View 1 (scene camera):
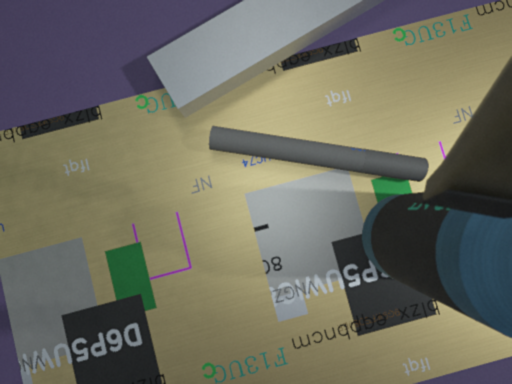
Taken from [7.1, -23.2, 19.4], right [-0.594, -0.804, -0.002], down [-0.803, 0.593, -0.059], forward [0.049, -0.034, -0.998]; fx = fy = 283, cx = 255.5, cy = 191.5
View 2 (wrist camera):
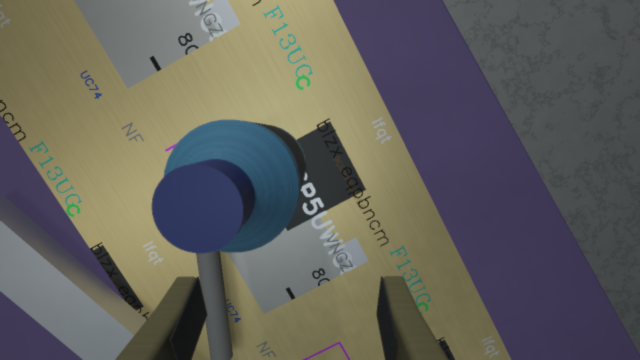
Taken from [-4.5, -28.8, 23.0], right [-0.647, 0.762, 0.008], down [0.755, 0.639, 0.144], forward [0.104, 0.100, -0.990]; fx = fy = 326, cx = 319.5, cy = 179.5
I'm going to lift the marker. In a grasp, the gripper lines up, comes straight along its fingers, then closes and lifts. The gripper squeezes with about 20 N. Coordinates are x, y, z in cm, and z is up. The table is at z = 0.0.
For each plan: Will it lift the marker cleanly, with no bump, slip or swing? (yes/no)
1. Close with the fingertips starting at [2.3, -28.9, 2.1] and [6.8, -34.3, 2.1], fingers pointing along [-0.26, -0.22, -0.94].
no
